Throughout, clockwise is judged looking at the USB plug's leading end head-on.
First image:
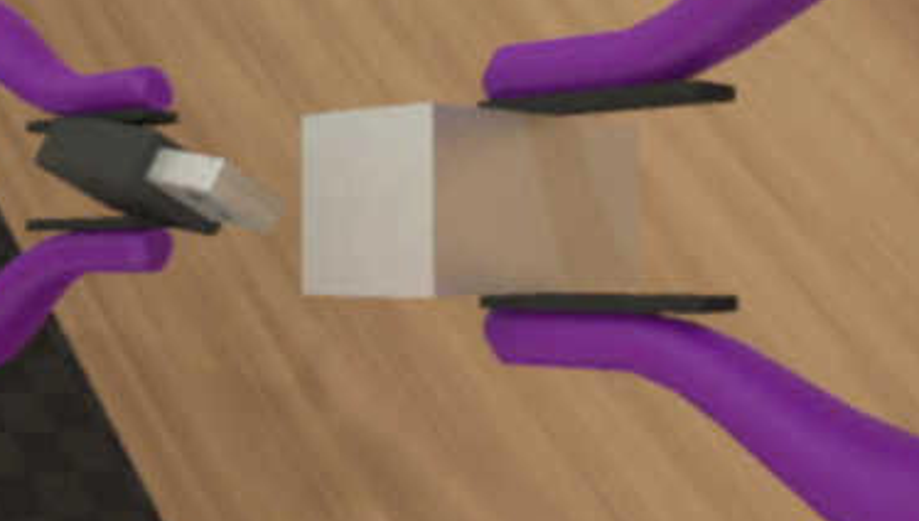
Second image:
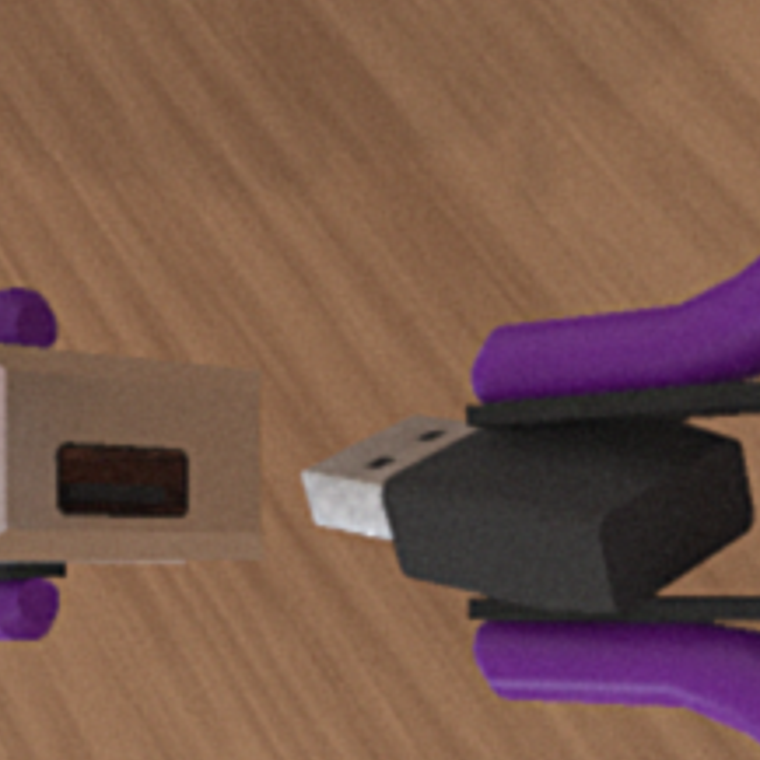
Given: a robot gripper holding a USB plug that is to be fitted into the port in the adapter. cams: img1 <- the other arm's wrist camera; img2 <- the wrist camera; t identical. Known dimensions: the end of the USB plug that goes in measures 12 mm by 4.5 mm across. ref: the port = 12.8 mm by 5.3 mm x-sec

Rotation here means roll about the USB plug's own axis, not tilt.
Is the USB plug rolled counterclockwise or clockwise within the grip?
clockwise

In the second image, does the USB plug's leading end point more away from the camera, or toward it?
away

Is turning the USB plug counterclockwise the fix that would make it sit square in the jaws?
yes
